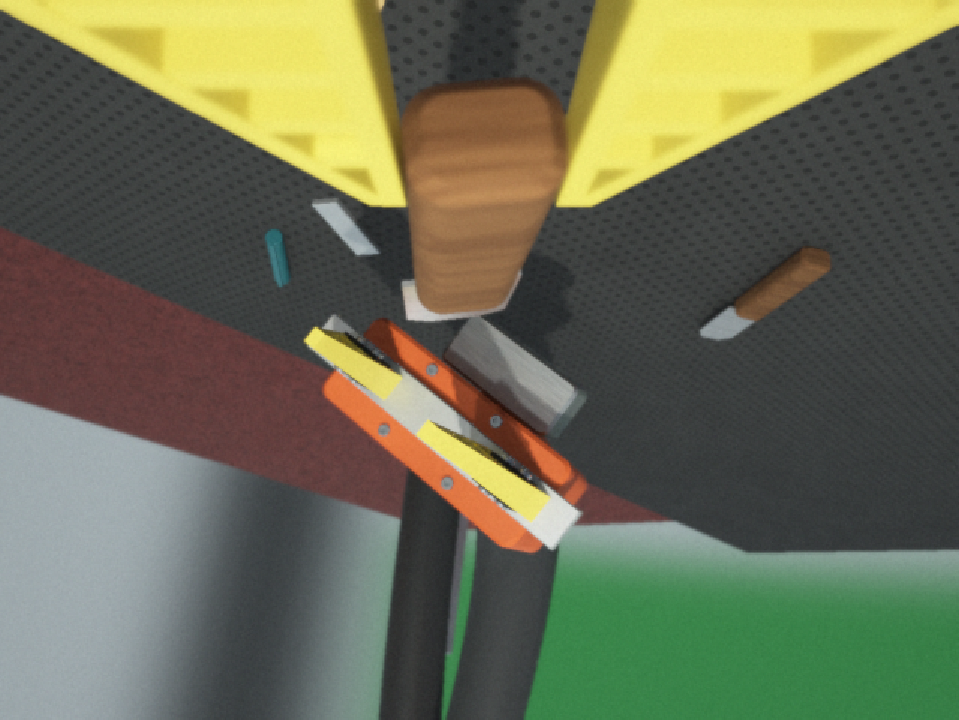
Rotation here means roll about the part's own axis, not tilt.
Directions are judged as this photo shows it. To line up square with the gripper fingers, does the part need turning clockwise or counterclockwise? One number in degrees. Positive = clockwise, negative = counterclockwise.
+7
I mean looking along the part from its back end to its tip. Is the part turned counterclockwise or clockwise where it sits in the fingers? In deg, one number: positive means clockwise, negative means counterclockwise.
-7
